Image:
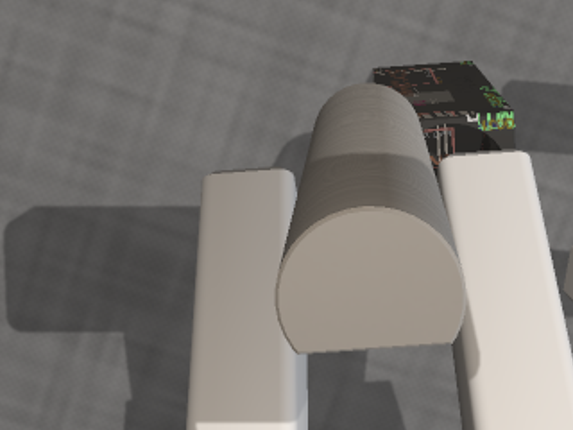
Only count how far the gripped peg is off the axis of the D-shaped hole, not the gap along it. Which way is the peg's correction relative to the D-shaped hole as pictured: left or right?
Right
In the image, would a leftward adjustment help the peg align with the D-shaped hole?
No
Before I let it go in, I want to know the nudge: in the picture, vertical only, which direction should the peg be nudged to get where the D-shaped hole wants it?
Down
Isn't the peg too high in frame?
Yes
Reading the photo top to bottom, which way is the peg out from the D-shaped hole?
Toward the top
